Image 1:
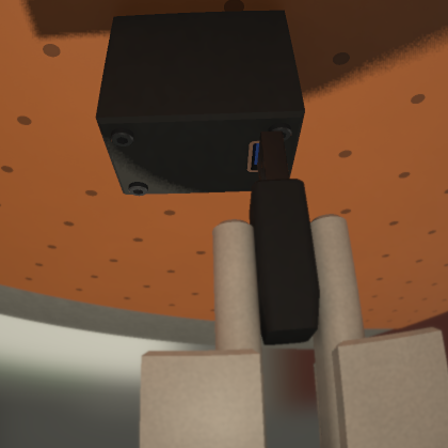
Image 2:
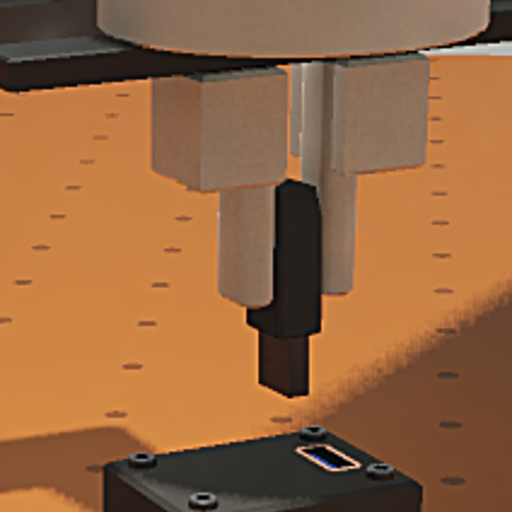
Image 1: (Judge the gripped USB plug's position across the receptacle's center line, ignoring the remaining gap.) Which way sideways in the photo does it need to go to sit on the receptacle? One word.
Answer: left

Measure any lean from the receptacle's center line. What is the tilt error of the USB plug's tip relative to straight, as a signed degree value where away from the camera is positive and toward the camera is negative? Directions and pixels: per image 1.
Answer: +2°

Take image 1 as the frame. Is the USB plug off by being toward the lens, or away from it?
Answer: Toward the lens, 16.7 mm.

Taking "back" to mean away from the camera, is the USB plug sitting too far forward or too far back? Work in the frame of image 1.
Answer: too far forward
